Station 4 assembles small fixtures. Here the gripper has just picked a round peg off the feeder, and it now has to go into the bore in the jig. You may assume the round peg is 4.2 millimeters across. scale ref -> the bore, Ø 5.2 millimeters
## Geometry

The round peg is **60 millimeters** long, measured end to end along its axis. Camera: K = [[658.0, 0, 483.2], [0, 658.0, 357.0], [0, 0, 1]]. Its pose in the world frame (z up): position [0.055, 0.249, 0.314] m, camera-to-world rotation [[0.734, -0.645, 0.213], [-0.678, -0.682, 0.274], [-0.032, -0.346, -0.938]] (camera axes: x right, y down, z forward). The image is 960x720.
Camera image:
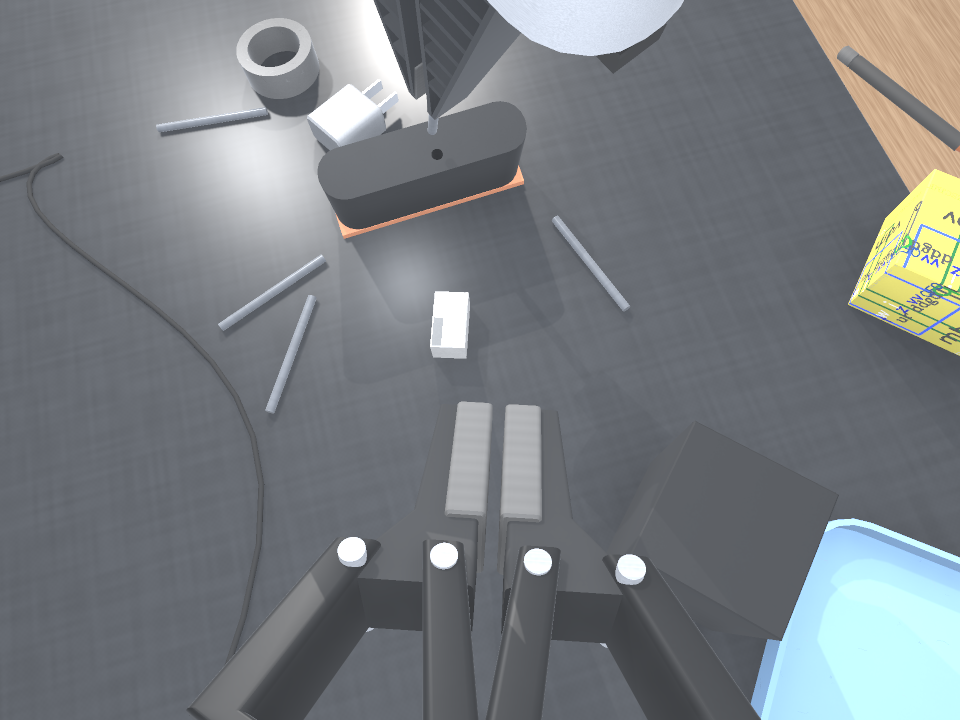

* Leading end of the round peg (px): (432, 130)
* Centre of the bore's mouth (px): (437, 154)
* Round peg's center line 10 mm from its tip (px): (433, 121)
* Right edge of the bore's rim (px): (442, 154)
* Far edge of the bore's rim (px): (436, 148)
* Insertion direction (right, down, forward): [-0.05, 0.12, 0.99]
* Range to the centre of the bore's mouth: 31.1 cm
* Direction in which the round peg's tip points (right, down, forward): [-0.11, 0.03, 0.99]
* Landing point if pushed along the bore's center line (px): (432, 137)
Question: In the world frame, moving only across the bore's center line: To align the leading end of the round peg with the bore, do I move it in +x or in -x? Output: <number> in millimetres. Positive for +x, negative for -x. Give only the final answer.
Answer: -3.7
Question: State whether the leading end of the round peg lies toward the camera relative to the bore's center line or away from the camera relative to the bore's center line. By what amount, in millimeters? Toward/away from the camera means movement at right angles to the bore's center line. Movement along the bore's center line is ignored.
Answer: Away, 7.9 mm
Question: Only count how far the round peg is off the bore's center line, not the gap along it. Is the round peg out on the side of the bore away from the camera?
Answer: Yes
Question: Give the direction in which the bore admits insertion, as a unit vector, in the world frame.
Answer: [0.10, 0.23, -0.97]
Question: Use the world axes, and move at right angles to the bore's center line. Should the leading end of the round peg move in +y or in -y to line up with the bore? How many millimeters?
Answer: -y, 6.8 mm
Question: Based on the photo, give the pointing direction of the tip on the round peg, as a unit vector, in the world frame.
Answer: [0.11, 0.33, -0.94]
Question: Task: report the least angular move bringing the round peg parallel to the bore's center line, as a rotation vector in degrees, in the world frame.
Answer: [-6, 1, 0]
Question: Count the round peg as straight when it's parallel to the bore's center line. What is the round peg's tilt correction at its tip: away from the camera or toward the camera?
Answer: The tip needs 5° toward the camera.
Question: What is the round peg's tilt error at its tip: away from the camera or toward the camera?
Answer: The tip is off by 5° away from the camera.
